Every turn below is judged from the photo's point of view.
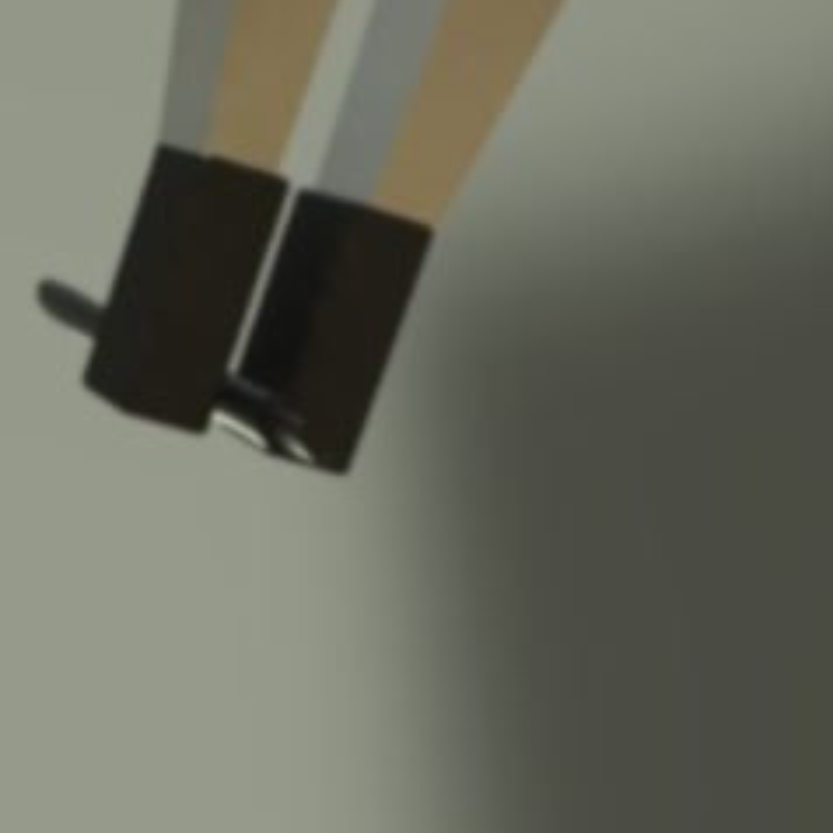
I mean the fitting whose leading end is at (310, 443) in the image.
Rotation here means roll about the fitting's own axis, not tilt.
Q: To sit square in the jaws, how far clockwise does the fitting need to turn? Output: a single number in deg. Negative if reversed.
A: -29.6
